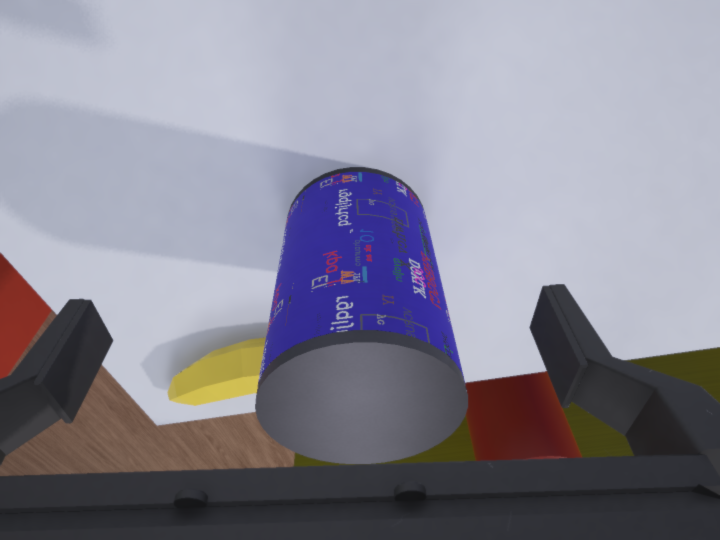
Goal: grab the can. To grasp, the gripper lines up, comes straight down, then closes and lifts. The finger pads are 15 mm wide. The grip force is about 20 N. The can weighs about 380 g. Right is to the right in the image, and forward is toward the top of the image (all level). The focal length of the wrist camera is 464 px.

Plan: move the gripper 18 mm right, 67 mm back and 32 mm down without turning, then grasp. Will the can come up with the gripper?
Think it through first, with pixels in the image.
Open fingertips: (241, 377) and (513, 368)
Their height above the table: 88 mm
Way in: clear.
The fingers overlap it by 22 mm from their tips.
Width at the pads: 73 mm
Once gripped, the pads press on it head-on.
Weight: about 380 g
Center of mass: (358, 302), 8 mm horizontally from the middle of where it's gripped
The pads can hold that.
Answer: Yes.

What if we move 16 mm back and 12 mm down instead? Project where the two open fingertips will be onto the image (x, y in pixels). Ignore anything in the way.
(138, 327) and (506, 316)
